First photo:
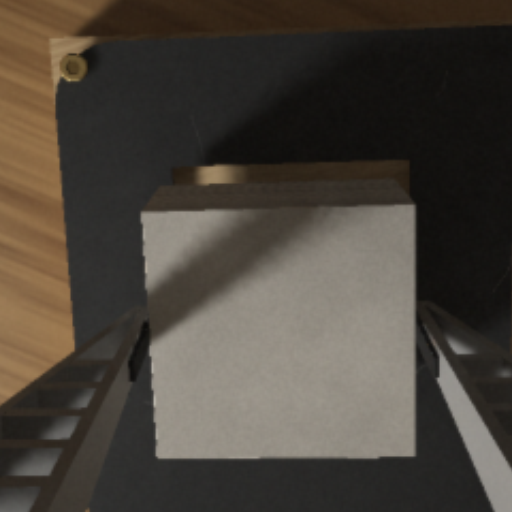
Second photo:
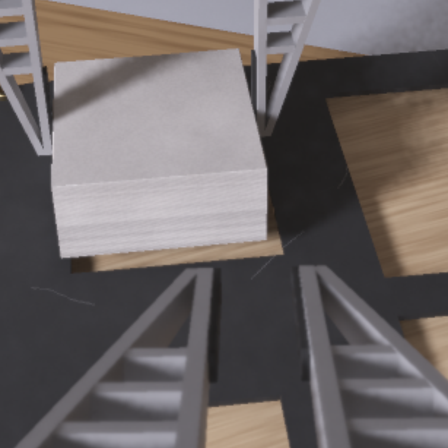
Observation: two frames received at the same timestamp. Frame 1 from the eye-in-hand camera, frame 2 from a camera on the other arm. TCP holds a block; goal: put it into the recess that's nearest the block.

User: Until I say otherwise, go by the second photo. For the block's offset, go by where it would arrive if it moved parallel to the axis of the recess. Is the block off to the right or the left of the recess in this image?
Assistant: The left
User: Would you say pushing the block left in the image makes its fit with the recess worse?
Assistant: Yes
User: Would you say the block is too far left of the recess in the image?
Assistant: Yes
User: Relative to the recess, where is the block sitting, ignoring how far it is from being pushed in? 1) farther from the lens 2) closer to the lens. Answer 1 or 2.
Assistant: 2
